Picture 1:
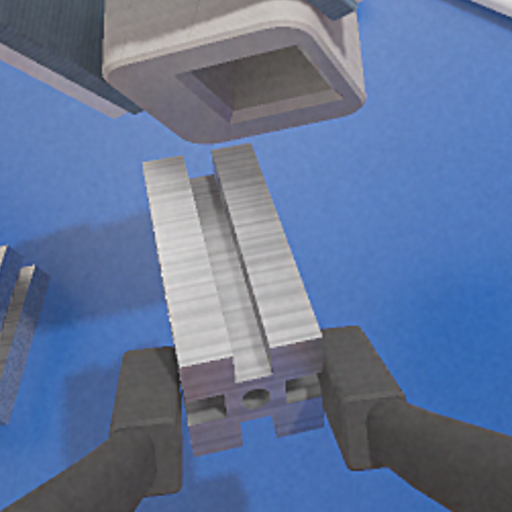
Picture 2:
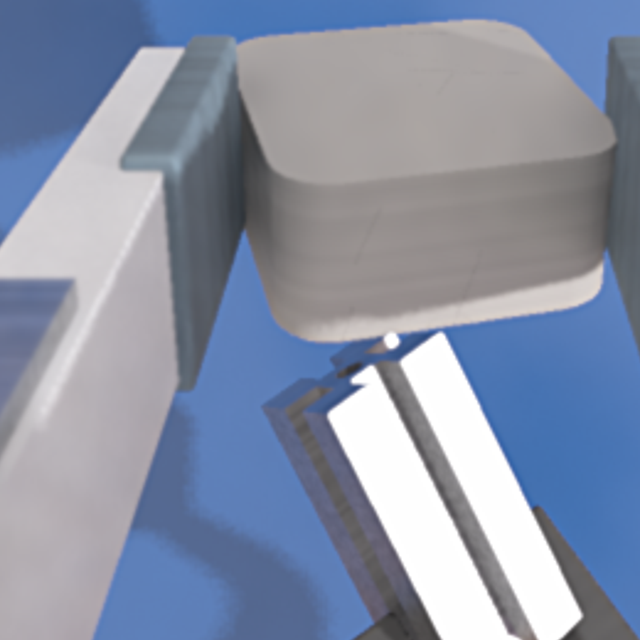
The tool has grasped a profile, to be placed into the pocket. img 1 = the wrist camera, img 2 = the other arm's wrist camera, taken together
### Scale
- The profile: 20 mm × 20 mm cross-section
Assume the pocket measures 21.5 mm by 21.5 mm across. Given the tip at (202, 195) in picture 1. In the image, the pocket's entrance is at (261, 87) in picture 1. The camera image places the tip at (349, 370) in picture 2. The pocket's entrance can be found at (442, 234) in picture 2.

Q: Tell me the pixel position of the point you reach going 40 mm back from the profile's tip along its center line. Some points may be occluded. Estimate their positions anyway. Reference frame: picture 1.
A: (247, 366)

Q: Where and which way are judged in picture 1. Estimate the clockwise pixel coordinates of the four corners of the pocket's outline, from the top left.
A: (186, 77), (294, 50), (332, 97), (233, 119)

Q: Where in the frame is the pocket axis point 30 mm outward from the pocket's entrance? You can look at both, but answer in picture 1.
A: (270, 240)

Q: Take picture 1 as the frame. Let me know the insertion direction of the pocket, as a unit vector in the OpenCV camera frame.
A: [-0.04, -0.89, 0.46]

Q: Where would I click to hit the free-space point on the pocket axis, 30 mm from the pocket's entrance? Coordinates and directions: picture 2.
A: (434, 413)

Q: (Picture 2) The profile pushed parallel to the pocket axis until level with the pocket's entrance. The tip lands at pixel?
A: (350, 248)

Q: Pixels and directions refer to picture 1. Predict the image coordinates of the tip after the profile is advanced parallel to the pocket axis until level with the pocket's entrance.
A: (200, 100)

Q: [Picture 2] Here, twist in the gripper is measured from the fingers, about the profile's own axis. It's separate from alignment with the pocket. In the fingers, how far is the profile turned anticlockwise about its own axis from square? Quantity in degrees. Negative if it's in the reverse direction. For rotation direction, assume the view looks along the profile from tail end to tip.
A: 2

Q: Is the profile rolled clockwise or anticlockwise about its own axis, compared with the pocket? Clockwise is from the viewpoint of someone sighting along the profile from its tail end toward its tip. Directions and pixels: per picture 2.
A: clockwise

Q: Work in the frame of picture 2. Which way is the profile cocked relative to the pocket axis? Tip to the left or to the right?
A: left

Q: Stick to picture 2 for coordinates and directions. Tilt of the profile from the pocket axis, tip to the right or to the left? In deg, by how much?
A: left, 27°

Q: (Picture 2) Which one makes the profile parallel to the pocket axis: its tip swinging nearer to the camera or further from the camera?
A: nearer

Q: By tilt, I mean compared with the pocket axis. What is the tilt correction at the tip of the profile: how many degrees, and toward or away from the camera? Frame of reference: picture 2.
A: 18° toward the camera

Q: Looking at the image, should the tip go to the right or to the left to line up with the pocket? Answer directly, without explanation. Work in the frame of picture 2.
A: right

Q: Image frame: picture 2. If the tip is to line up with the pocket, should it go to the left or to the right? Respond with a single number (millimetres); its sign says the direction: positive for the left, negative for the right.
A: -12.2

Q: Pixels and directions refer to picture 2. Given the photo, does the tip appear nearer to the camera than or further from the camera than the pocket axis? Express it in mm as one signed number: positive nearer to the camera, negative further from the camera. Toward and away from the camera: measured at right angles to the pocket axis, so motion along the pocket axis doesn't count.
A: 4.2

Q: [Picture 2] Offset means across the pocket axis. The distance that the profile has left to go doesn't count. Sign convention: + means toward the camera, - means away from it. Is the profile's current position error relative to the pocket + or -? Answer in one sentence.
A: The error is +.

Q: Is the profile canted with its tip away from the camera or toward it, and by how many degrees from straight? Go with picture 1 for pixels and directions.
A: Tip away from the camera, 31°

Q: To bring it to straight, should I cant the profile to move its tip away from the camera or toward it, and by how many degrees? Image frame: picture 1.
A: Tip toward the camera, 31°
